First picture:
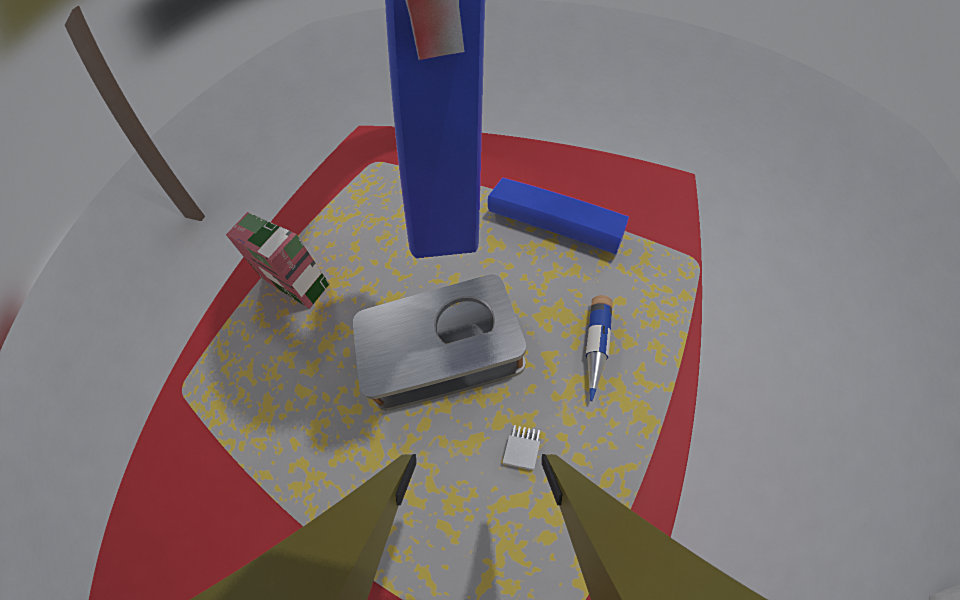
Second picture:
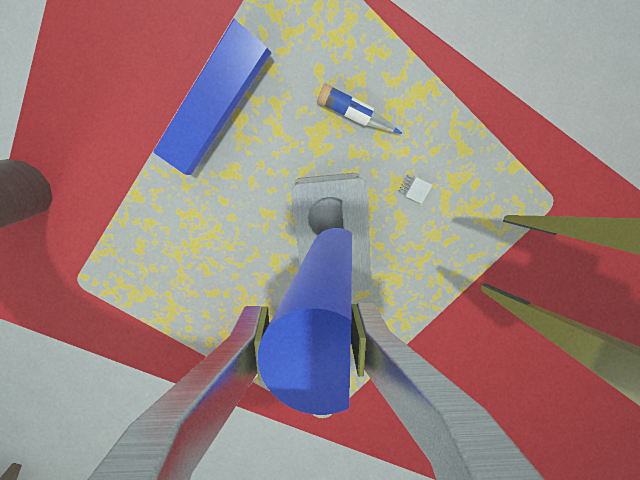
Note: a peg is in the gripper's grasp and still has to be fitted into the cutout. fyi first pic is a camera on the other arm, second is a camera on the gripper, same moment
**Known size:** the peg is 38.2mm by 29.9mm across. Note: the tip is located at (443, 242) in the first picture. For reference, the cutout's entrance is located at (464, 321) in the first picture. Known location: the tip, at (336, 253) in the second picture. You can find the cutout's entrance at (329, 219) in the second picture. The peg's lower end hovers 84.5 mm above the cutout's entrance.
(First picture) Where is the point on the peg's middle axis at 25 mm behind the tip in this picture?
(441, 203)
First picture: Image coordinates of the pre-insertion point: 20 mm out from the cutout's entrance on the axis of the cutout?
(460, 307)
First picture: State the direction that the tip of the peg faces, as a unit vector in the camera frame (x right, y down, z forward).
[-0.02, 0.68, 0.74]
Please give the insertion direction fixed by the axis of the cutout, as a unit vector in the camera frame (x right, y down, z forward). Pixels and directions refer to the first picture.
[0.10, 0.54, 0.83]
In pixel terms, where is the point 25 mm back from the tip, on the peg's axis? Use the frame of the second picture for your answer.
(334, 263)
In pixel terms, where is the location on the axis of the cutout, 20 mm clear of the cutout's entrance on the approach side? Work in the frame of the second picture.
(331, 225)
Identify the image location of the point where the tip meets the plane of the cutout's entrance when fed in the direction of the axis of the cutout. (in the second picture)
(328, 219)
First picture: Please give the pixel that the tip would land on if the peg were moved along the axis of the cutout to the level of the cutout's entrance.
(463, 320)
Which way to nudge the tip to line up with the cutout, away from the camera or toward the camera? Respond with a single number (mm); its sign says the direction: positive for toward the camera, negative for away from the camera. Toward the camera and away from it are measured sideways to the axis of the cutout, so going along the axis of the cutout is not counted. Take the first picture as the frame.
1
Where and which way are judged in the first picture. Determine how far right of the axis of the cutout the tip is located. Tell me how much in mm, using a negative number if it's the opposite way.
0
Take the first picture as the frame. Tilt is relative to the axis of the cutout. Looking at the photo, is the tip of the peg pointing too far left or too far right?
It's pointing too far left.
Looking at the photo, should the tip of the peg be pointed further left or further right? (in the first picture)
It should be pointed further right.
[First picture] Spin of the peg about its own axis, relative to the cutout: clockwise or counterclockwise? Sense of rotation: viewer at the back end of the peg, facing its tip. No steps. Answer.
clockwise
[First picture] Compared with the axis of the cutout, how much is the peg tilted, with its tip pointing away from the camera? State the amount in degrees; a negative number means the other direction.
-8
